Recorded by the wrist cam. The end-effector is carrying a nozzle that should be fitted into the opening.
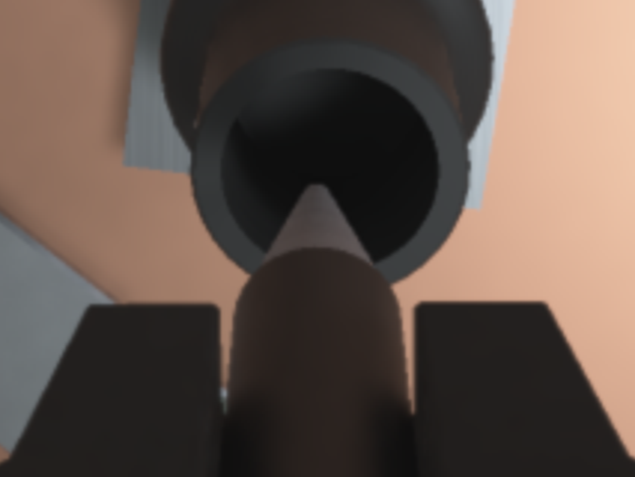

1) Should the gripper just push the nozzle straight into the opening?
Yes. It's lined up and straight, so push it straight in.
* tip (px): [316, 196]
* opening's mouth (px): [329, 172]
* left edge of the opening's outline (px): [220, 174]
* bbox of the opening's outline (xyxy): [220, 68, 439, 272]
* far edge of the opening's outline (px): [331, 272]
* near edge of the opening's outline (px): [327, 68]
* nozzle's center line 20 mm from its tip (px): [317, 309]
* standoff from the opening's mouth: 5.0 mm
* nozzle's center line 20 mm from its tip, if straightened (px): [317, 309]
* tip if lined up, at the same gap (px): [330, 195]
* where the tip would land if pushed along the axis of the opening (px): [316, 173]
